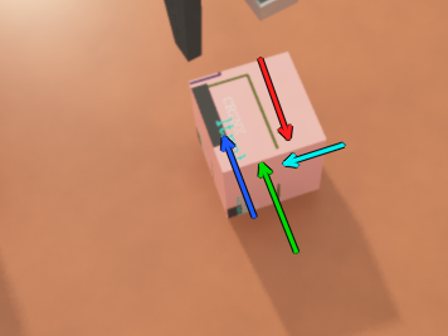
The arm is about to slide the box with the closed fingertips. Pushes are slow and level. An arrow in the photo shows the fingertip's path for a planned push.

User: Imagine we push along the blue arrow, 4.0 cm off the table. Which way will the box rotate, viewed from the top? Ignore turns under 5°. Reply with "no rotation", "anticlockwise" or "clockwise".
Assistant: clockwise
